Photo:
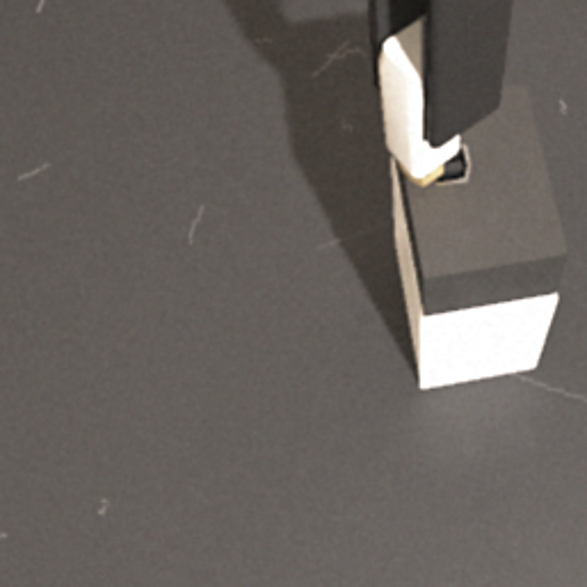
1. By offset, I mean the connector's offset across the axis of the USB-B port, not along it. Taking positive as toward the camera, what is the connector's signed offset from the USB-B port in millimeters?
+2.1 mm

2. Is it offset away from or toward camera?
Toward

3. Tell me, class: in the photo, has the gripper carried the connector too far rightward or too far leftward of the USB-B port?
It has carried it too far leftward.

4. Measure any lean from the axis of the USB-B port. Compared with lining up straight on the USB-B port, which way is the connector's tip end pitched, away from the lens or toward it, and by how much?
Away from the lens, 3°

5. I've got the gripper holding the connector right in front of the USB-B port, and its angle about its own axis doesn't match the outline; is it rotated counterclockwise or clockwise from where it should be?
It's rotated 28° counterclockwise from where it should be.
